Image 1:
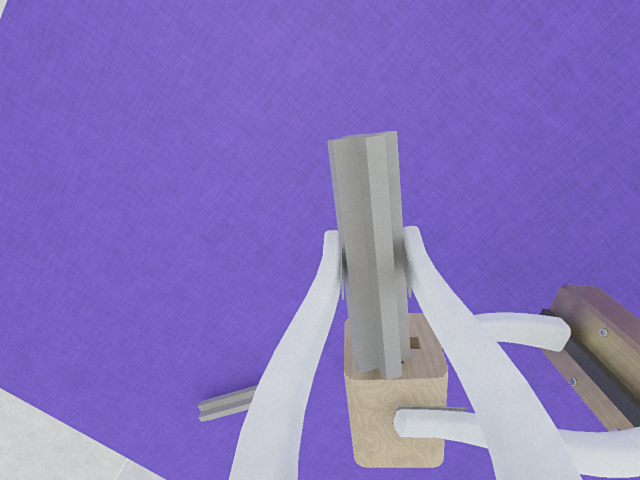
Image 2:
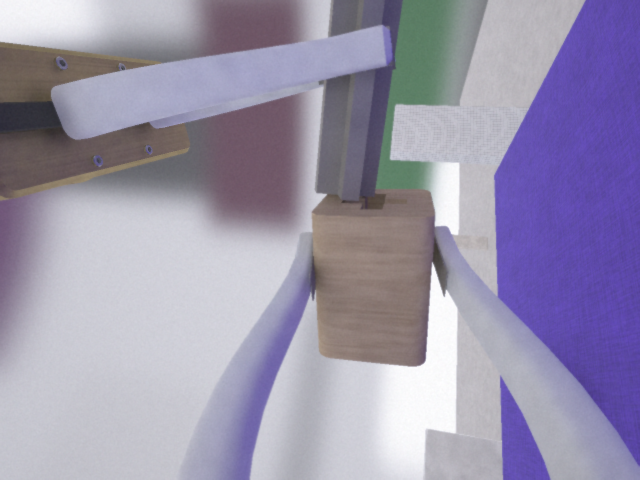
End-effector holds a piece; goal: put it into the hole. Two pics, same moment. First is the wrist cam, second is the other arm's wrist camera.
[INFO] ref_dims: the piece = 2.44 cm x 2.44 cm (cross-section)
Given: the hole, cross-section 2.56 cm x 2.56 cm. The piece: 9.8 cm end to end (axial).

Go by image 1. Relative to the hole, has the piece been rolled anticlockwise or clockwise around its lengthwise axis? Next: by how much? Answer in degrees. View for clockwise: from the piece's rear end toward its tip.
20.2 degrees anticlockwise

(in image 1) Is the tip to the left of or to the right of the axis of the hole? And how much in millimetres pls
4.8 mm left

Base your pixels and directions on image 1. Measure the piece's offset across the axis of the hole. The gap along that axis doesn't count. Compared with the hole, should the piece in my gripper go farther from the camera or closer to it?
It should go farther from the camera.

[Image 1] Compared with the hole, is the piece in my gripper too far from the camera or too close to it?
It's too close to the camera.

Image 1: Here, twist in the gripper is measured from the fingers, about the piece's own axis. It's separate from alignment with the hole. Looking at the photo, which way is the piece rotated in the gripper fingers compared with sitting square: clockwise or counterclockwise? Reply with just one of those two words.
counterclockwise

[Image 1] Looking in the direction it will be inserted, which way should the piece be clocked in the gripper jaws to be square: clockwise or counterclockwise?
Clockwise

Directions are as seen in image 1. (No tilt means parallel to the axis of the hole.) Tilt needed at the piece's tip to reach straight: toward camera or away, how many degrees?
Away, 7.5°

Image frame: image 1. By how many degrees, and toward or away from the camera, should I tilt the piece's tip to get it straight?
7.5 degrees, away from the camera.
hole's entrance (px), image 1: (392, 343)
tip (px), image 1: (382, 361)
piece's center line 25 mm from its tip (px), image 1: (377, 312)
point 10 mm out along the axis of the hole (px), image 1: (391, 327)
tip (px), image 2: (344, 193)
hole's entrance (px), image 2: (374, 200)
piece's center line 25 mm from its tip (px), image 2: (351, 131)
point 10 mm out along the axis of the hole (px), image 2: (374, 175)
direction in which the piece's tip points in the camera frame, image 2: [-0.09, 0.93, 0.34]
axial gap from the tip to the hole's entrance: 1.8 mm
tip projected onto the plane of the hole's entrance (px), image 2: (344, 197)
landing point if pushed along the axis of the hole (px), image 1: (382, 364)

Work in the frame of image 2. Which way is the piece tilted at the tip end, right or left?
Left

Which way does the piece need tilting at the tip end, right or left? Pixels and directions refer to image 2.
Right
